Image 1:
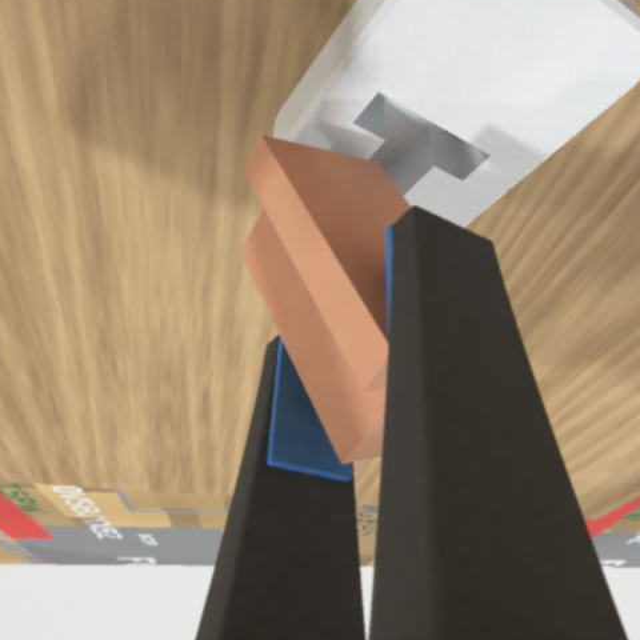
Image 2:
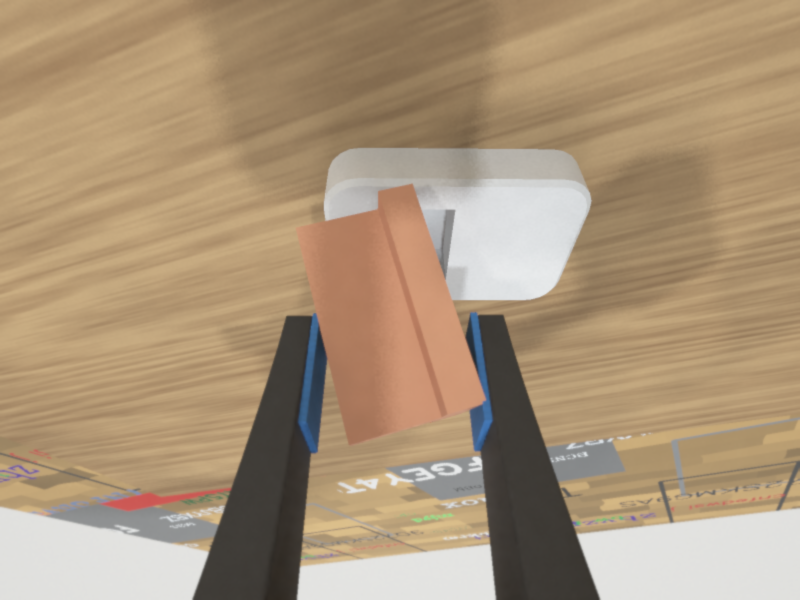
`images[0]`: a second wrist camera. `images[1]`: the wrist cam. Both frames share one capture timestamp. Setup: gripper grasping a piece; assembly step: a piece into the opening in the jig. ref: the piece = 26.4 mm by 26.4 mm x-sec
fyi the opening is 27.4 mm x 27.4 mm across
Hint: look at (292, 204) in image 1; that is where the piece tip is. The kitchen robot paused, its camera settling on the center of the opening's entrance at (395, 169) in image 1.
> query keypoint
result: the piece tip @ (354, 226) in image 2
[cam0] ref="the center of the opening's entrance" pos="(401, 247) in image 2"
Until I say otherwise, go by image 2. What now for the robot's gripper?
Swing the piece's tail end 17° left and 20° to the near side, pivoting on its leading end. Move the piece 12 mm right and 16 mm to the far side. Then slide it straight in.
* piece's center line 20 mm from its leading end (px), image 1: (335, 276)
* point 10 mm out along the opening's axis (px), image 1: (397, 205)
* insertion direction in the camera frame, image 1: [-0.02, -0.78, 0.62]
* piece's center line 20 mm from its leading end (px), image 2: (376, 303)
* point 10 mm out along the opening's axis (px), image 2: (401, 274)
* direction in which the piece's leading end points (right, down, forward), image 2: [-0.28, -0.92, 0.28]
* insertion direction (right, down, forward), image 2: [-0.01, -0.78, 0.62]
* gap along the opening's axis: 10 mm
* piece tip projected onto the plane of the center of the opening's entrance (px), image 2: (356, 199)
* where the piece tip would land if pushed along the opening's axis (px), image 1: (295, 169)
